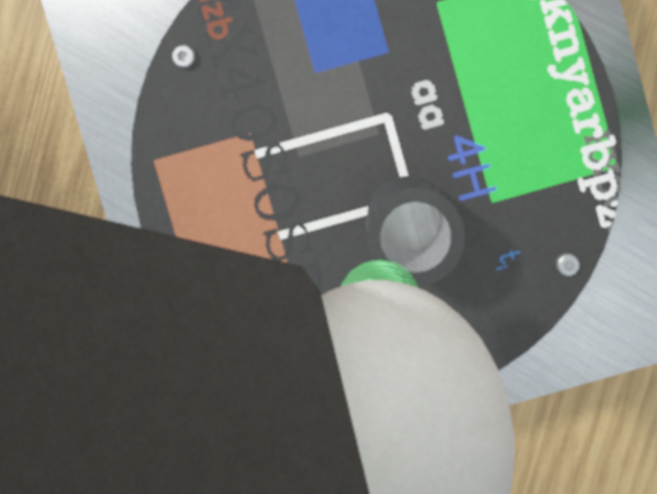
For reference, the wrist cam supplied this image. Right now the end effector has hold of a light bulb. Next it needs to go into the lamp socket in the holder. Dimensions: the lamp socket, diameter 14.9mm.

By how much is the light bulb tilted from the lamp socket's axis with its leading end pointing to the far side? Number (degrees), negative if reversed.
3
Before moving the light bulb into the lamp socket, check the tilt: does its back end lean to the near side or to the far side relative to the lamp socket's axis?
Near side
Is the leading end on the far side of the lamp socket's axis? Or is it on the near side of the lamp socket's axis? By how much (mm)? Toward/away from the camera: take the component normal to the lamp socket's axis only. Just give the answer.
Far side, 3.7 mm
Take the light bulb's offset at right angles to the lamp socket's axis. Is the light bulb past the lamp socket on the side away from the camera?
Yes
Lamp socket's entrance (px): [415, 237]
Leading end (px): [379, 299]
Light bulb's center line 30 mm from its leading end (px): [378, 419]
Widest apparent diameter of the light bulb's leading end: 80 px
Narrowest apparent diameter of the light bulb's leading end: 78 px
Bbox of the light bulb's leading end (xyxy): [340, 259, 418, 338]
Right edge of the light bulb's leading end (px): [417, 291]
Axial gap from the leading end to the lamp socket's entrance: 17.5 mm
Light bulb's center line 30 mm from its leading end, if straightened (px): [387, 433]
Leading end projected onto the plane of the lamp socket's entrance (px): [377, 262]
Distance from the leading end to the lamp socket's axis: 9.8 mm
